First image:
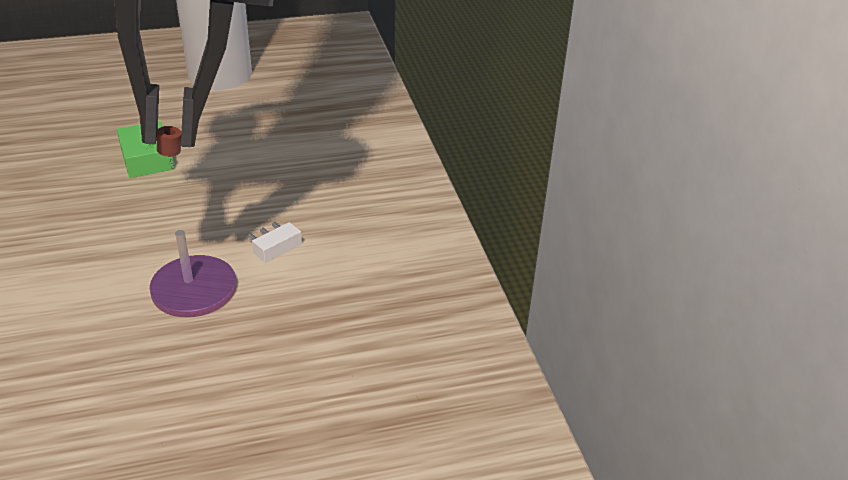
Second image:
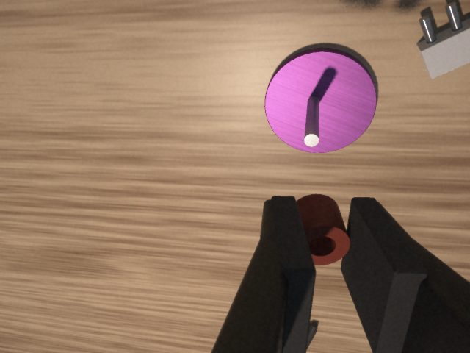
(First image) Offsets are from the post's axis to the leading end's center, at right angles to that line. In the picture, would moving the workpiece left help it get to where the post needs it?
Yes
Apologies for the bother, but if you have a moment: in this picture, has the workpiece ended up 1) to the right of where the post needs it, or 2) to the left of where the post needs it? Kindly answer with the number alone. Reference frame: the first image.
1
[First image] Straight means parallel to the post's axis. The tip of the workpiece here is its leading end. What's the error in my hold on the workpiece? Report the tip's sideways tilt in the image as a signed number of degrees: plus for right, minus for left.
-10°
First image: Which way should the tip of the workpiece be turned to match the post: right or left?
Right
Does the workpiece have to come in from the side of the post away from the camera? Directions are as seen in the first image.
Yes
